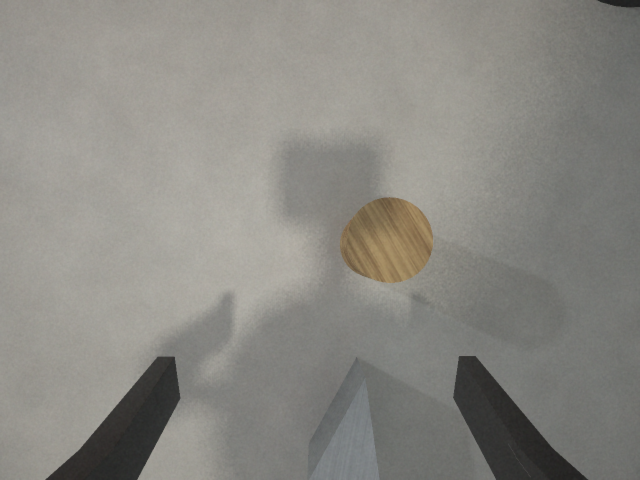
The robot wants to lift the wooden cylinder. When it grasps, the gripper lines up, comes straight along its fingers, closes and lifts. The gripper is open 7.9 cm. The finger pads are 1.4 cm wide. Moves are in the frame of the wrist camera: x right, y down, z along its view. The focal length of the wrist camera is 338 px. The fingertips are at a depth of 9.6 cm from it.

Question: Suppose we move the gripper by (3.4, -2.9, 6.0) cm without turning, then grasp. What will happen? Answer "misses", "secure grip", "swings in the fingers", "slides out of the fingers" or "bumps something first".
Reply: secure grip

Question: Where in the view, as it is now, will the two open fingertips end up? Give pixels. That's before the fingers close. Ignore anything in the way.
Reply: (306, 261) and (477, 262)

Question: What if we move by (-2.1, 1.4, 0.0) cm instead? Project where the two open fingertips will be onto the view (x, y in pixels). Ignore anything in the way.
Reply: (105, 426) and (383, 425)

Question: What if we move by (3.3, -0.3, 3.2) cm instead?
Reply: (300, 336) and (508, 336)
